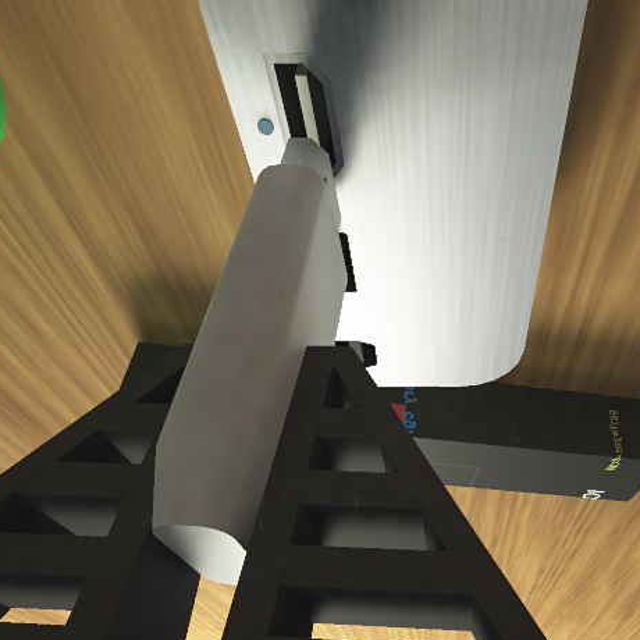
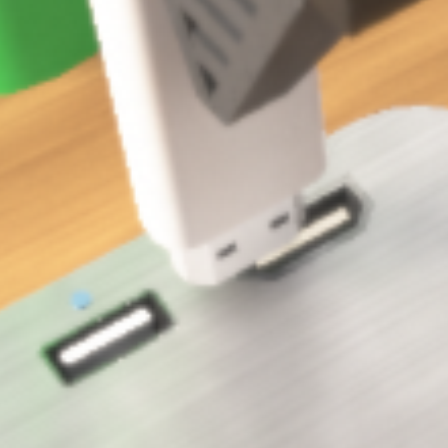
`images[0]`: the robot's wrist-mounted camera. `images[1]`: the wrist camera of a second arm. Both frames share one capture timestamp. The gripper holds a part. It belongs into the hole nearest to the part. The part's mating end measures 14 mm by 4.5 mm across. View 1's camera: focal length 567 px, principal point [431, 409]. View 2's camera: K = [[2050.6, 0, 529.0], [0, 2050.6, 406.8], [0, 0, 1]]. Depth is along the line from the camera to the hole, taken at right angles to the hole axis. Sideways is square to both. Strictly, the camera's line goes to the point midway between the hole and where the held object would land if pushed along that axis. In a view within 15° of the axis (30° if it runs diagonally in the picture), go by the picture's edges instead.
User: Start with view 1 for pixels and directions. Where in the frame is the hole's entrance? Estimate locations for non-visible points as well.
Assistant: [309, 125]

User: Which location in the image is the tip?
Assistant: [319, 187]

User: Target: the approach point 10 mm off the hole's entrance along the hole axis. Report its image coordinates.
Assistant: [296, 173]

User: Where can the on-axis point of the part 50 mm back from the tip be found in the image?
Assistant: [218, 556]

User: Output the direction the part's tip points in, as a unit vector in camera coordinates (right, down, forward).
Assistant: [0.06, -0.83, 0.55]

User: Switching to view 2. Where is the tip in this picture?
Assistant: [245, 248]

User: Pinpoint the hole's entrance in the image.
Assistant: [300, 232]

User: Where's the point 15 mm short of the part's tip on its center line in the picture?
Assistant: [229, 150]

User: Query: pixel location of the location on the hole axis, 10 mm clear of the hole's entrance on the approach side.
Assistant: [295, 171]

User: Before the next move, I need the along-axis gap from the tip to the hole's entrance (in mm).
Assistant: 3 mm

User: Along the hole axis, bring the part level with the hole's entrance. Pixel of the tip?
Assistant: [247, 265]

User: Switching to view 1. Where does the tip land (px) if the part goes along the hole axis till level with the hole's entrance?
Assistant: [321, 174]

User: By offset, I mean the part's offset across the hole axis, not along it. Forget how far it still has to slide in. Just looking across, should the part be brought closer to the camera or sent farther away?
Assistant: closer

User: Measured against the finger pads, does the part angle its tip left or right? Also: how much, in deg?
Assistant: 0°

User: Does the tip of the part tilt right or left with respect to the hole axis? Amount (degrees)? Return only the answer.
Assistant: Right, 2°

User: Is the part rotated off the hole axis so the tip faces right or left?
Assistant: Right

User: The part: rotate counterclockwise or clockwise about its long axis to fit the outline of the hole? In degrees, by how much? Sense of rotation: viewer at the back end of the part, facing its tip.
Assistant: Clockwise, 1°

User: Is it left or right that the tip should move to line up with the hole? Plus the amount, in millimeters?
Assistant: Left, 3 mm

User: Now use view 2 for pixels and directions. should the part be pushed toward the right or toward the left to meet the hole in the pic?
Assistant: toward the right

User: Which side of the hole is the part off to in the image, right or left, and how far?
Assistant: Left, 6 mm
